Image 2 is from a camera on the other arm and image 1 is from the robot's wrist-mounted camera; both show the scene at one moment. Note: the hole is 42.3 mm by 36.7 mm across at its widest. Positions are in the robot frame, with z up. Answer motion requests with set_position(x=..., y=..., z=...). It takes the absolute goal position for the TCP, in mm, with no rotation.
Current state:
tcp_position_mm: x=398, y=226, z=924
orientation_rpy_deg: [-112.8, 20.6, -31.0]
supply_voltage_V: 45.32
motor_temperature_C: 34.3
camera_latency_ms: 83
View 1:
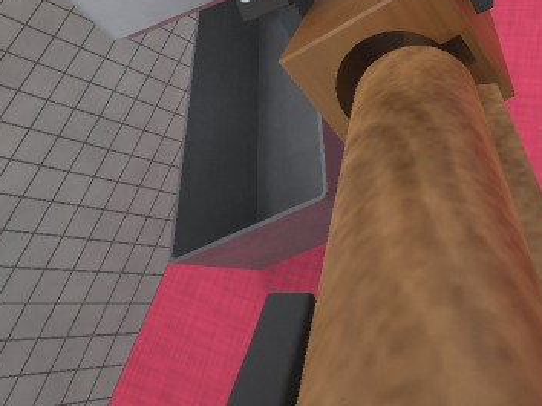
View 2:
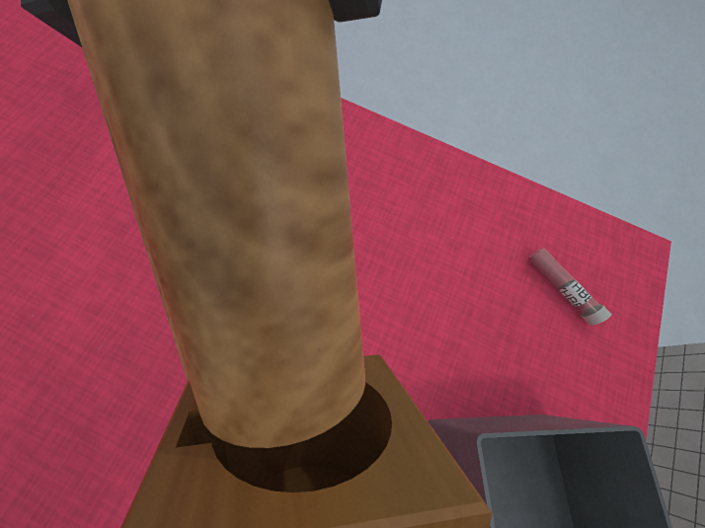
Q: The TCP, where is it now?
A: x=398, y=226, z=924
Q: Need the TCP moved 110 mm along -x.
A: set_position(x=288, y=226, z=924)
